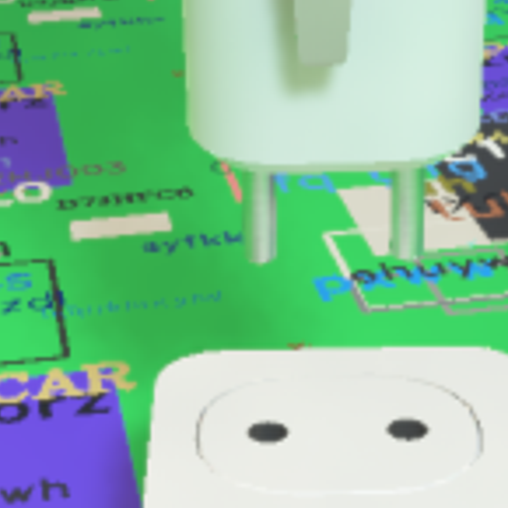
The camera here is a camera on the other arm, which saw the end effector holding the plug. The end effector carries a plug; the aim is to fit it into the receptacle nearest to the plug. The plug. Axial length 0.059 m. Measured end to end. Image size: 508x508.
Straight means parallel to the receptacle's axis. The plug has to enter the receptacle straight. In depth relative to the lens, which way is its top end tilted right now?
Toward the lens

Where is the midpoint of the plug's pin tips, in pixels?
[333, 255]

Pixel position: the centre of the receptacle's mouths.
[337, 430]

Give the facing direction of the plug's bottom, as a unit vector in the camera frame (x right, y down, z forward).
[0.05, 0.87, 0.50]

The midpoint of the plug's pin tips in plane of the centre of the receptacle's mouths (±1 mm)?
no

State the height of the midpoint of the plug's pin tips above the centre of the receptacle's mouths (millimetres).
26.5 mm

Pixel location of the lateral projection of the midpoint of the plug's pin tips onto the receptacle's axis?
[336, 255]

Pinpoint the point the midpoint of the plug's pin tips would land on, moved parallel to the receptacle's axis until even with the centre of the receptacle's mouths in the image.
[334, 430]

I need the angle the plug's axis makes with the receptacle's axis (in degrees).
6°
